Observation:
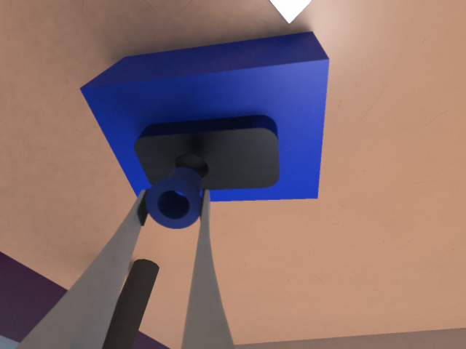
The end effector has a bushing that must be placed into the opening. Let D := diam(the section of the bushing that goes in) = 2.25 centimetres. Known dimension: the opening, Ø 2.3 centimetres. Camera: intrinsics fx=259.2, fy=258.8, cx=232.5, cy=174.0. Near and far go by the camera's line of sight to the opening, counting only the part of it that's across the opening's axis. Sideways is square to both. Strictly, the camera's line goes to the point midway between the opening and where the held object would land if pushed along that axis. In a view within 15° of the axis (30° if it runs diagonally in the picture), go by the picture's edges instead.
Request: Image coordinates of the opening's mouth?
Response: [191, 168]
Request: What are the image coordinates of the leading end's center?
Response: [185, 183]
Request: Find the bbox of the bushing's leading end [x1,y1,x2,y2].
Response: [167, 167, 202, 199]
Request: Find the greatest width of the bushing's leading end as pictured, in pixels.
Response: 36 px
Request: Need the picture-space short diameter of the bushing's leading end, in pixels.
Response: 31 px
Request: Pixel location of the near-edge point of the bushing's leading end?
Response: [190, 168]
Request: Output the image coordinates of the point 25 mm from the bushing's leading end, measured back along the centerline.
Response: [174, 202]
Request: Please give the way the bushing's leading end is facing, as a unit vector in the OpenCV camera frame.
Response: [0.05, -0.37, 0.93]
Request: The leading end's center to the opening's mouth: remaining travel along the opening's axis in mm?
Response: 20 mm
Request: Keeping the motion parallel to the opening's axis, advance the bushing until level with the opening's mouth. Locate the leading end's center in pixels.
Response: [192, 164]
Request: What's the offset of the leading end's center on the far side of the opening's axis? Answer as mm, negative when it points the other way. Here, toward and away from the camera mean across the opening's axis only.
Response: -4
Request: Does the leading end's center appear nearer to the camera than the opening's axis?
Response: Yes
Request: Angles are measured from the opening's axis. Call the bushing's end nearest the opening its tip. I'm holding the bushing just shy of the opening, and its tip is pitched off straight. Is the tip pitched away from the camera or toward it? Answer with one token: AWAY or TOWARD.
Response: AWAY
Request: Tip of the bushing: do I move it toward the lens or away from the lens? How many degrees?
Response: Toward the lens, 18°
